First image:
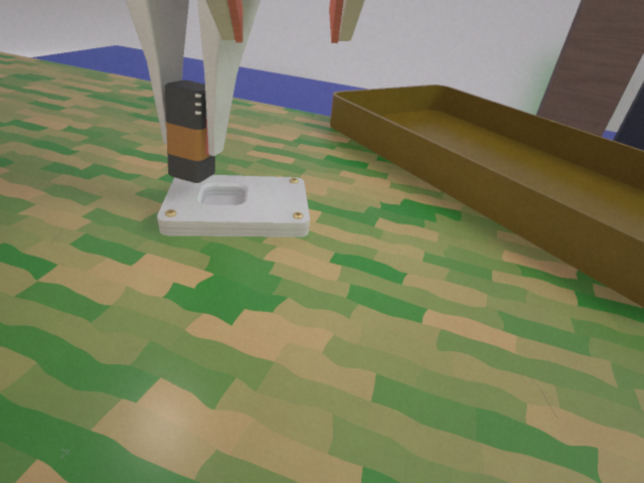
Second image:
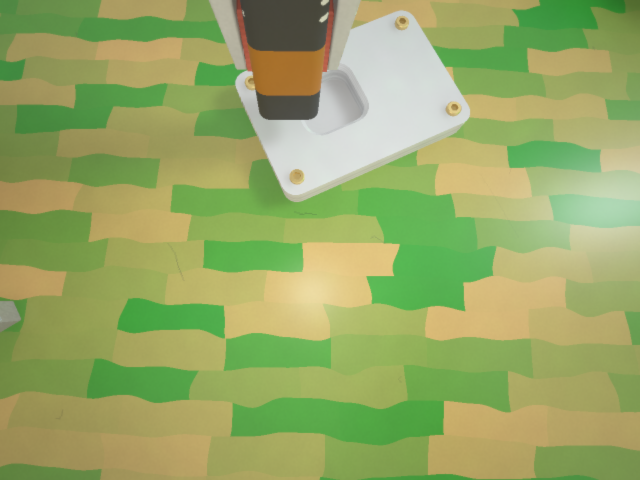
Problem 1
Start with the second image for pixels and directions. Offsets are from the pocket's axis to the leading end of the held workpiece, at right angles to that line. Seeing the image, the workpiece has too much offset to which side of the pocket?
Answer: The left
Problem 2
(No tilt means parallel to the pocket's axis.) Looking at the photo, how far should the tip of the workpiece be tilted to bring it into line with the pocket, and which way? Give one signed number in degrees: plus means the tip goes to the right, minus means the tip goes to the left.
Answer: 3°
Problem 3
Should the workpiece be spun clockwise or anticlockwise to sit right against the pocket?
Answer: anticlockwise
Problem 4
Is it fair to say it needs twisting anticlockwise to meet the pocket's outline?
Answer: Yes
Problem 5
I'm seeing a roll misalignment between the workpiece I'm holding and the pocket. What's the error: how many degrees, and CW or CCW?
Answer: 22° CW
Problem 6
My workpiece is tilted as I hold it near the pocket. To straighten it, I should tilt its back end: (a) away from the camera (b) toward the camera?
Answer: b
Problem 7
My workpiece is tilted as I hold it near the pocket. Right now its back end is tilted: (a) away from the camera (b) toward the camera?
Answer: a
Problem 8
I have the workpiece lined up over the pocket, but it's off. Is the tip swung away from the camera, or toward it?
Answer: Toward the camera.
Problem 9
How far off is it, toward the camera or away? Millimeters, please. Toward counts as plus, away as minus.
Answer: +6.1 mm
